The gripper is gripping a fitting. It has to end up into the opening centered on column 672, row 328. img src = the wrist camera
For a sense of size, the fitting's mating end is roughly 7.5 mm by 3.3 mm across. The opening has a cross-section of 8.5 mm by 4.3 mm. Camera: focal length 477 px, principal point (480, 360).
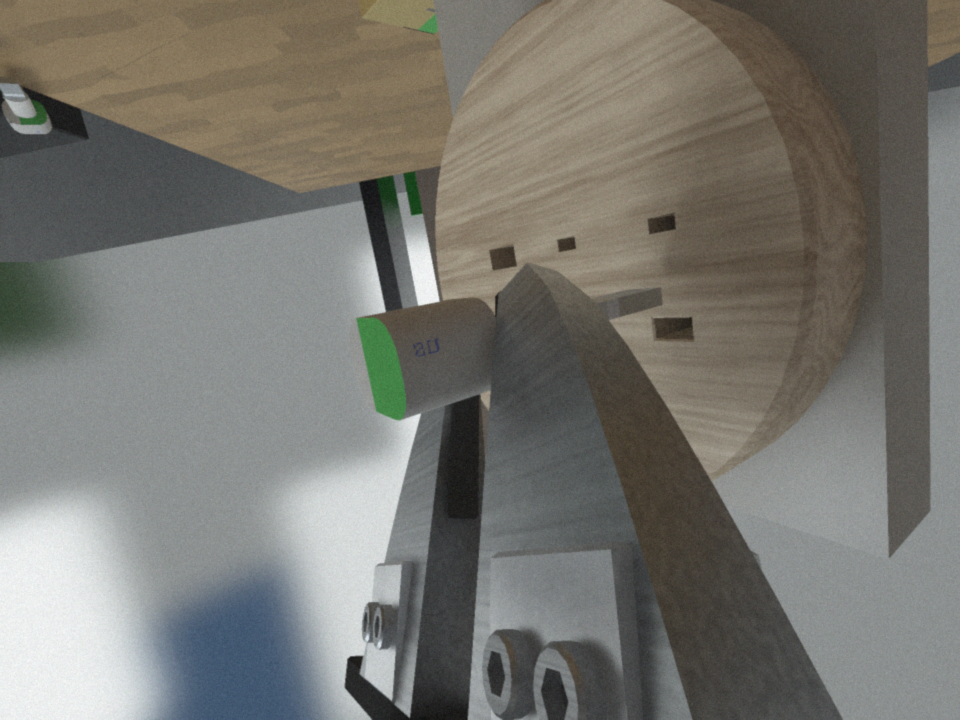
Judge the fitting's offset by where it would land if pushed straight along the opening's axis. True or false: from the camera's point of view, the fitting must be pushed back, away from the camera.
True
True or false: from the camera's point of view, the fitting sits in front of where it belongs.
True
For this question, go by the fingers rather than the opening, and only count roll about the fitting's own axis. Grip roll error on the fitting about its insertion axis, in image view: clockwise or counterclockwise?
clockwise
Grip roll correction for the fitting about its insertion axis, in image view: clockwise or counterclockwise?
counterclockwise
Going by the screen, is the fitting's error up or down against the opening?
The error is up on the screen.
